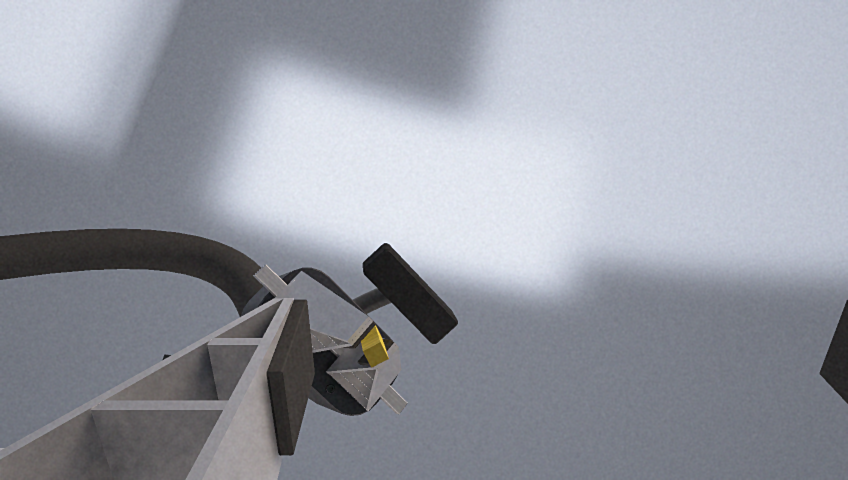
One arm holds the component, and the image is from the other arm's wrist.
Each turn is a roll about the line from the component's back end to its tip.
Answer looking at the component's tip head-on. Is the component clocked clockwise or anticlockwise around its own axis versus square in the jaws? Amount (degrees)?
clockwise, 17.1 degrees
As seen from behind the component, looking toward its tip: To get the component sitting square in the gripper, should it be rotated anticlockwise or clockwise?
clockwise
